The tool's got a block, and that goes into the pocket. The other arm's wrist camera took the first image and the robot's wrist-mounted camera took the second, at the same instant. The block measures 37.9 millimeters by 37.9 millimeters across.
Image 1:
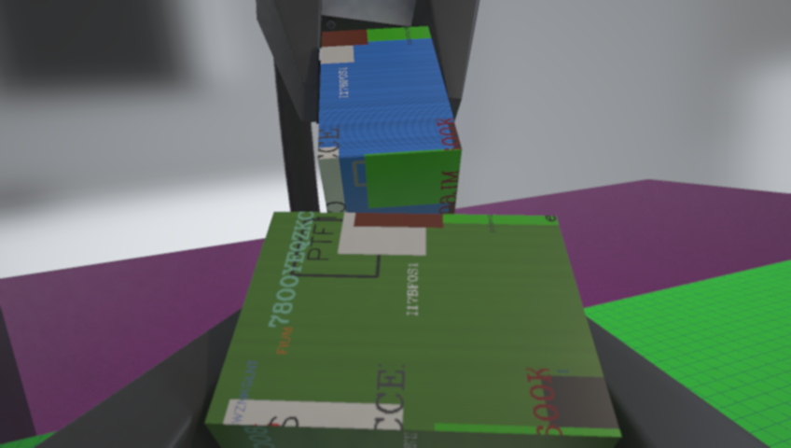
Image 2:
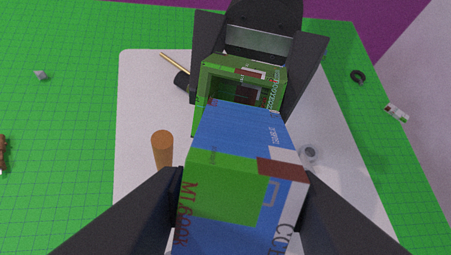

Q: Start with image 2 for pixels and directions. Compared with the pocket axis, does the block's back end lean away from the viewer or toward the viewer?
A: toward
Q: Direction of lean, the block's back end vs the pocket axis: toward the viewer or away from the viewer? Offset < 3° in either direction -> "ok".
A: toward
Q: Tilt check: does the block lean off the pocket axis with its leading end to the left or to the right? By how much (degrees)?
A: 6.4° left
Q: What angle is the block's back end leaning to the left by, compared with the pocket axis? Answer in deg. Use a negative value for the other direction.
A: -6.4
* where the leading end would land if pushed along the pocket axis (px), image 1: [386, 293]
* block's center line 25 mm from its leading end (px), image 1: [385, 150]
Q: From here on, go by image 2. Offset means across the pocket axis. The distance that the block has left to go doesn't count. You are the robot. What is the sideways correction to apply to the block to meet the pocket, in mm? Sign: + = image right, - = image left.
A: -6.5 mm
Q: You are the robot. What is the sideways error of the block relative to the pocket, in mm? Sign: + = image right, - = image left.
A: +6.5 mm
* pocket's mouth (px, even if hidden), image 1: [412, 290]
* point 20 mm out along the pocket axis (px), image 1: [413, 231]
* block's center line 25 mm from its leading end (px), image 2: [236, 157]
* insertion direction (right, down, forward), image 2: [0.18, -0.40, 0.90]
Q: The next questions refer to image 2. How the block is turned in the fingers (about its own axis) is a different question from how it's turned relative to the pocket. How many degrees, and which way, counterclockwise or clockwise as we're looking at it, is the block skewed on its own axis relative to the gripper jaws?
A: 10.6 degrees clockwise
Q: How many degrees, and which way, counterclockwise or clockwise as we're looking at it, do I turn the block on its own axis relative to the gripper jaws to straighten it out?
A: 10.6 degrees counterclockwise
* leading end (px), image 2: [237, 136]
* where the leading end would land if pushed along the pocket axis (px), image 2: [243, 115]
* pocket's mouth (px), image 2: [234, 111]
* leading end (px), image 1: [391, 205]
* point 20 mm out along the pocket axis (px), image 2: [229, 122]
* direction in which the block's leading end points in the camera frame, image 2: [0.05, -0.37, 0.93]
